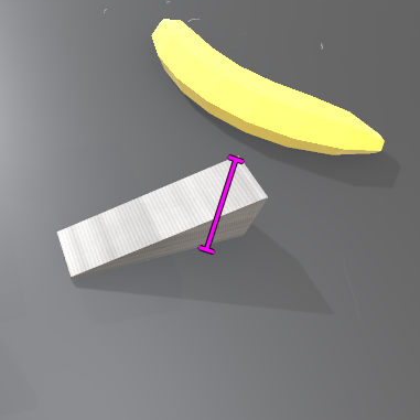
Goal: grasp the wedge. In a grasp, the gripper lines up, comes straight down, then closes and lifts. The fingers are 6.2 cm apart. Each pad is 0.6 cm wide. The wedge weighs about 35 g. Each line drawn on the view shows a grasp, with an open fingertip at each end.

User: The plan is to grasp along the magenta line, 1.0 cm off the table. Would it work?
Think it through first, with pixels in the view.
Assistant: Open fingertips: (206, 249) and (235, 159)
Way in: clear.
The fingers overlap it by 2.0 cm from their tips.
They meet a corner or a slope.
That's too steep for friction to hold.
Answer: No
